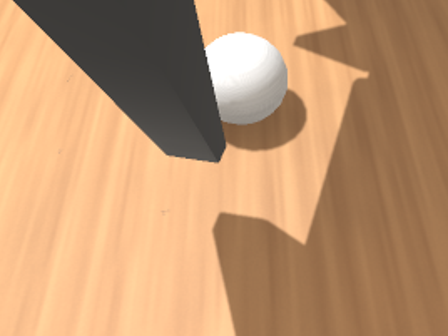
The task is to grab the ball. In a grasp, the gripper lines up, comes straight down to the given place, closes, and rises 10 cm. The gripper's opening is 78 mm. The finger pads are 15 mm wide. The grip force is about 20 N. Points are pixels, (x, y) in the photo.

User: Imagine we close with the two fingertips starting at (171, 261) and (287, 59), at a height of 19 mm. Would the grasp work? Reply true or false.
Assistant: false
